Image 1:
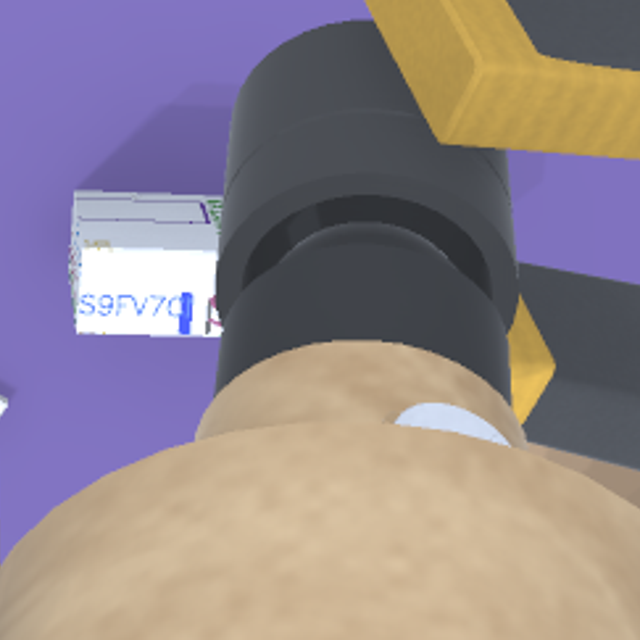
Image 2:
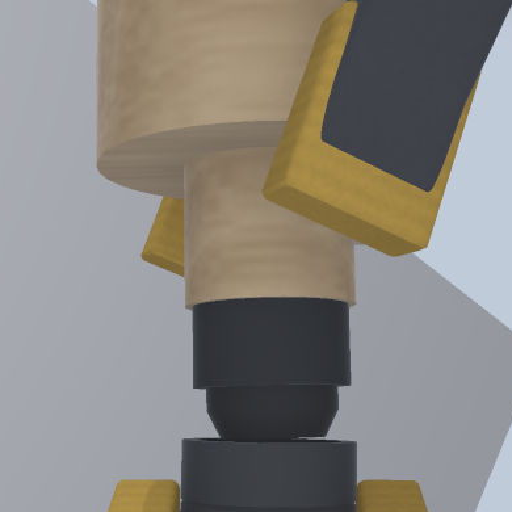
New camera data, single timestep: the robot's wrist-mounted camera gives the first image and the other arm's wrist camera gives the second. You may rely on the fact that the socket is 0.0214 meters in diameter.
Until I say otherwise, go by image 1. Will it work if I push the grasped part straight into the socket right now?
Yes. It's lined up and straight, so guide it straight in.
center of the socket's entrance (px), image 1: (366, 295)
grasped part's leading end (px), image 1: (366, 293)
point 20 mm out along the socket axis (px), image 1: (365, 464)
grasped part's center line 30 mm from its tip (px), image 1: (357, 570)
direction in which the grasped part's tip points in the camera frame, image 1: [0.01, -0.56, 0.83]
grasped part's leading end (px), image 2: (273, 437)
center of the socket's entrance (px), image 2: (269, 440)
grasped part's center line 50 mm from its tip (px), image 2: (266, 112)
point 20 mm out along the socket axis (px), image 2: (271, 306)
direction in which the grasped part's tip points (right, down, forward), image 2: [0.02, 0.99, -0.15]
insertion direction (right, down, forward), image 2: [-0.02, 0.99, -0.14]
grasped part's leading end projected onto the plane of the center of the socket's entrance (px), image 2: (273, 440)
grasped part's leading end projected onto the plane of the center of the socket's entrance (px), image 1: (366, 290)
